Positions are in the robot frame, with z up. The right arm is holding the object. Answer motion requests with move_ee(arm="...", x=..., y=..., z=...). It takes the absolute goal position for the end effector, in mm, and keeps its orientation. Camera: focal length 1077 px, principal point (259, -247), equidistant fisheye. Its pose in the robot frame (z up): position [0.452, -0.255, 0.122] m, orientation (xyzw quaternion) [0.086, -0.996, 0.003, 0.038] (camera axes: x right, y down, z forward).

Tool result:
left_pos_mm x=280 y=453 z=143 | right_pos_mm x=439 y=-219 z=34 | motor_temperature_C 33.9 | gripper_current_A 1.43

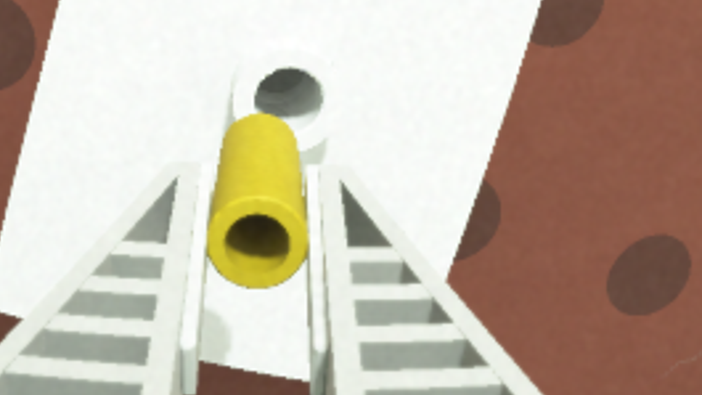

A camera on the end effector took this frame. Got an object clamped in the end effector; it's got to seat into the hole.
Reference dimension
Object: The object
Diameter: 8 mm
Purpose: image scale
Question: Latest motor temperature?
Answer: 33.9 C
